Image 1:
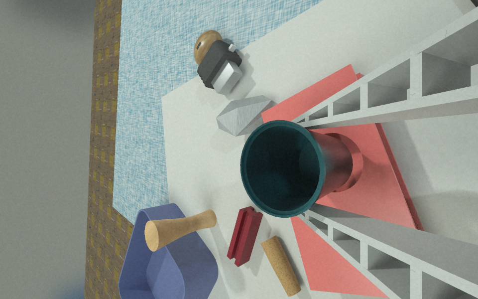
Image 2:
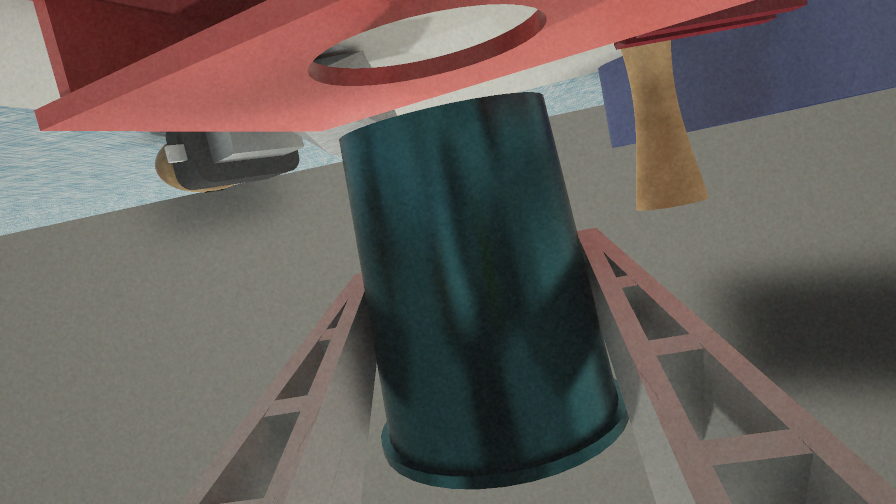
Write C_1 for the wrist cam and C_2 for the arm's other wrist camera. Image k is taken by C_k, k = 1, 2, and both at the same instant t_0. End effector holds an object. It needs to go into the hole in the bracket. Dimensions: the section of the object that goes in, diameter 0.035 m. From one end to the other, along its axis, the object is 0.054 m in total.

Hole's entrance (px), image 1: (330, 162)
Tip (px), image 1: (323, 163)
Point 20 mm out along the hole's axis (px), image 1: (317, 164)
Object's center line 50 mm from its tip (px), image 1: (280, 167)
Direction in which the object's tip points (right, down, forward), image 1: [0.68, 0.00, 0.74]
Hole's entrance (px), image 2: (427, 52)
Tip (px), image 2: (440, 120)
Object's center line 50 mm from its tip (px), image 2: (498, 396)
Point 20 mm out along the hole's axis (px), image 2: (451, 170)
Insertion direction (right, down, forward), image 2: [-0.21, -0.97, -0.11]
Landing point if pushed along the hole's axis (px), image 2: (426, 52)
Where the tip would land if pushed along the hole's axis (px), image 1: (329, 162)
